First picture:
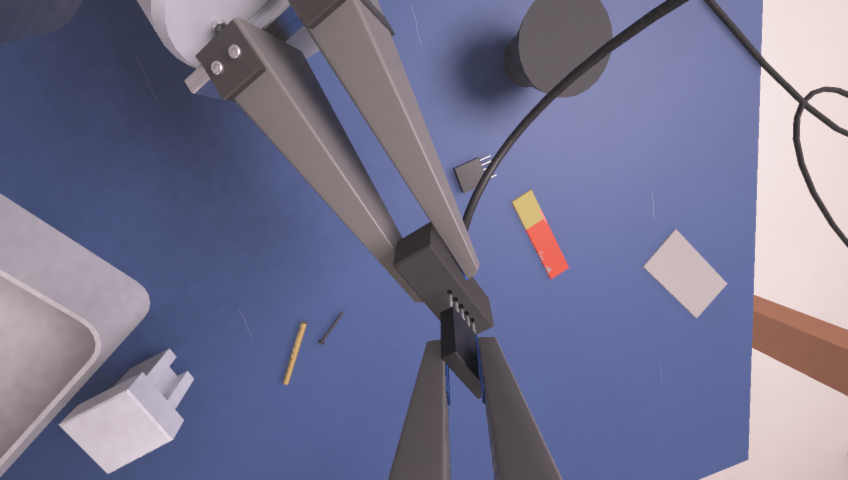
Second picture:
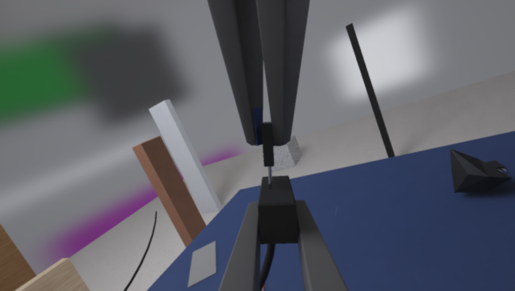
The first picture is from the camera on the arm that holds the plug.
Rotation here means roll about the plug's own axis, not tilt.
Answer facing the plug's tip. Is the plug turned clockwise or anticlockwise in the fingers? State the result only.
clockwise
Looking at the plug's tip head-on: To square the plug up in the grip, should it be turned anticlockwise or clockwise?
anticlockwise
